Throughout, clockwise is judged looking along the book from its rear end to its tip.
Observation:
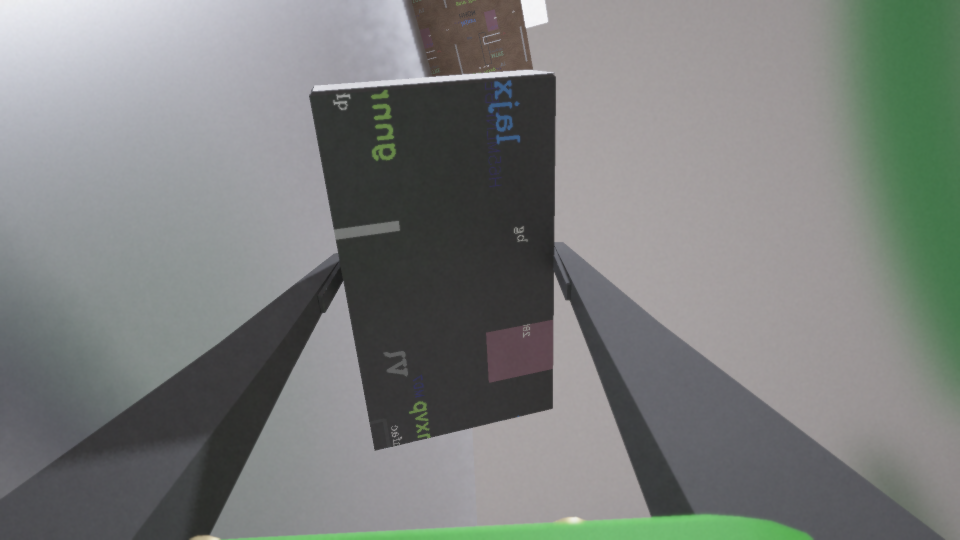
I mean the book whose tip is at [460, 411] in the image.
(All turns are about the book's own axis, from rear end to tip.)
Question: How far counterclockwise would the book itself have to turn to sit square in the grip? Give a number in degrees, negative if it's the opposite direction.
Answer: -14
